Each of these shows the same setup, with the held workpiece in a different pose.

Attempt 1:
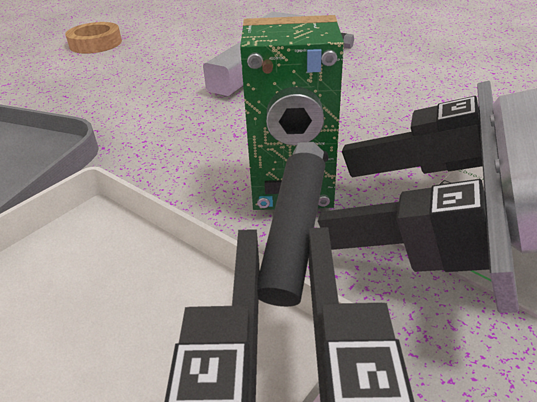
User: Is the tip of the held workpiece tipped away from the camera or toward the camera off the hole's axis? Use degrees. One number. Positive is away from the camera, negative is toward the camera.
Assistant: -13
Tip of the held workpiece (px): (308, 151)
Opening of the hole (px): (295, 121)
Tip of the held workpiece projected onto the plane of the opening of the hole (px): (305, 124)
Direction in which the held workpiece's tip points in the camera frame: [0.20, -0.78, 0.58]
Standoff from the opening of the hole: 20.5 mm

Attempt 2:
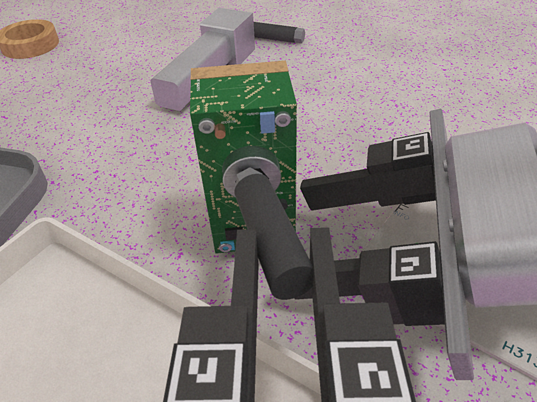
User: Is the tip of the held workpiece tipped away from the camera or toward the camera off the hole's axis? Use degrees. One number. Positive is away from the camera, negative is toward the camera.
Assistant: 10
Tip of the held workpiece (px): (248, 179)
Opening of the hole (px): (252, 180)
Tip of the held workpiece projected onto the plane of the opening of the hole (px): (248, 176)
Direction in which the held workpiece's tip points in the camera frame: [-0.25, -0.54, 0.81]
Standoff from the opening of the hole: 1.8 mm

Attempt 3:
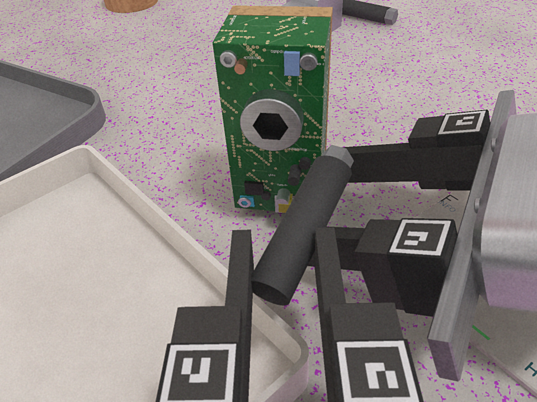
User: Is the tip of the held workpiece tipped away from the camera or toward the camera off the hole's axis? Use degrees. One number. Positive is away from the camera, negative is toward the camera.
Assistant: -11
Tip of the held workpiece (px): (338, 156)
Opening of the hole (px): (270, 126)
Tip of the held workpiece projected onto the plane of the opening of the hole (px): (339, 146)
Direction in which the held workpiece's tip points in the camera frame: [0.43, -0.74, 0.52]
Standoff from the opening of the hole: 5.8 mm

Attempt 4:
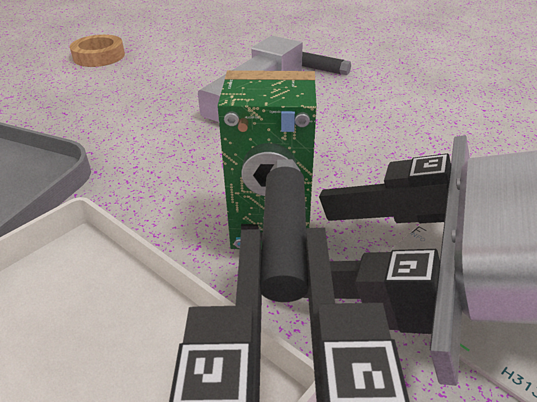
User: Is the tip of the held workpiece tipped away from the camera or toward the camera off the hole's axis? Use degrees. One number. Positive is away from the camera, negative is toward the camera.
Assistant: 0
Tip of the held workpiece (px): (285, 169)
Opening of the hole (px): (268, 175)
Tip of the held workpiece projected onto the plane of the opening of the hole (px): (285, 154)
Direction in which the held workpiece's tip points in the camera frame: [0.04, -0.63, 0.77]
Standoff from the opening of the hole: 11.0 mm

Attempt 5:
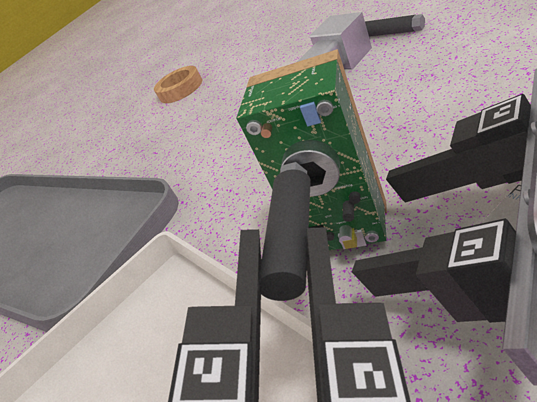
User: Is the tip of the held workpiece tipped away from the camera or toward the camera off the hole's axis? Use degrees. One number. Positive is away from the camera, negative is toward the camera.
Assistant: 6
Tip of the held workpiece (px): (292, 173)
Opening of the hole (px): (309, 174)
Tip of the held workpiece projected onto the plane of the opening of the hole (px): (293, 171)
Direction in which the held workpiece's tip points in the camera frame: [0.10, -0.59, 0.80]
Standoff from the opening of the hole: 1.5 mm

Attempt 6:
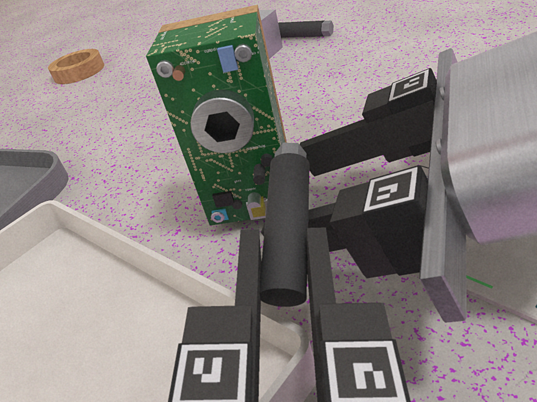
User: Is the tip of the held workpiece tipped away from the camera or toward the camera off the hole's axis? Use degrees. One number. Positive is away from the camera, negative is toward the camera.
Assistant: -13
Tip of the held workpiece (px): (290, 152)
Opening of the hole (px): (222, 127)
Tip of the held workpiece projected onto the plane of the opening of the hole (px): (290, 147)
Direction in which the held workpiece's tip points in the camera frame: [0.07, -0.78, 0.62]
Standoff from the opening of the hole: 3.2 mm
